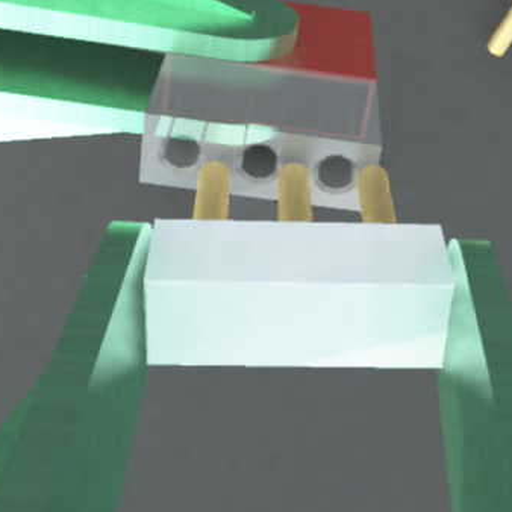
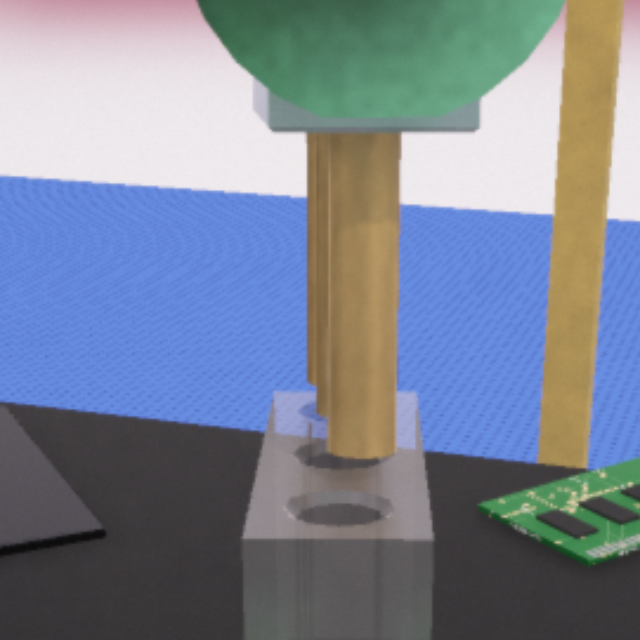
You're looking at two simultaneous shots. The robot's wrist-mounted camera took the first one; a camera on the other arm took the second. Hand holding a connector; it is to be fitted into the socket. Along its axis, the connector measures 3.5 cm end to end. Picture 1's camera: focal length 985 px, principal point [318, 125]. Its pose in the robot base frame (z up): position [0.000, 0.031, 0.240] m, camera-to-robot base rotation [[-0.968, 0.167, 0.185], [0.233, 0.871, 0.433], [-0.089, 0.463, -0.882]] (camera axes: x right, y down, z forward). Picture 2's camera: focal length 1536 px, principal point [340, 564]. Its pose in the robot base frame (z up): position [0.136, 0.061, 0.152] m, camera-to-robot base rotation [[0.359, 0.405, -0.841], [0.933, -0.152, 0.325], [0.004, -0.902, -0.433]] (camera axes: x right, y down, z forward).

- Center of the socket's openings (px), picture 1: [259, 164]
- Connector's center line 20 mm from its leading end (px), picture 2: [348, 144]
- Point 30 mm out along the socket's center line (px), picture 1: [243, 284]
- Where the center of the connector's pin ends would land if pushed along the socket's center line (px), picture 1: [294, 170]
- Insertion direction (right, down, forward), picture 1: [0.01, -0.47, 0.88]
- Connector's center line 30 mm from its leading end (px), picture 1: [298, 301]
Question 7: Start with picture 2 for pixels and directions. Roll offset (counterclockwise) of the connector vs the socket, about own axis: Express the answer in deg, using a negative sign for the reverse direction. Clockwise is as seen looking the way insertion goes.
5
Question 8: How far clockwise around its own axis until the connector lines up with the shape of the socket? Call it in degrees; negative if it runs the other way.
5
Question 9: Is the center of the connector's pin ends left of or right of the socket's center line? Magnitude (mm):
0 mm
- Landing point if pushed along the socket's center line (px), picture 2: [347, 433]
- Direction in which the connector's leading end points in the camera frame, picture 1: [-0.04, -0.48, 0.88]
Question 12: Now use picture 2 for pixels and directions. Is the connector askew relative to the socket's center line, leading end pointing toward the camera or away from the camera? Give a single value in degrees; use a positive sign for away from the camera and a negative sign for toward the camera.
-3
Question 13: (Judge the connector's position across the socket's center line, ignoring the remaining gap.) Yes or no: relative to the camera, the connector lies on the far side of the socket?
Yes
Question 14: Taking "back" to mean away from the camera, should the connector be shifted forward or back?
forward
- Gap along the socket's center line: 2 mm
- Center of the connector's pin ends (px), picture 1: [293, 176]
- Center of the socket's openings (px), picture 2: [342, 454]
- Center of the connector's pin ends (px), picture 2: [347, 413]
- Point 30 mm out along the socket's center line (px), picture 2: [343, 26]
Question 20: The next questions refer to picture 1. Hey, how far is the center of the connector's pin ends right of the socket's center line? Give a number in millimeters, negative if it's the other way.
5
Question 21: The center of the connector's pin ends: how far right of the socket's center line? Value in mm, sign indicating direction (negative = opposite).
5
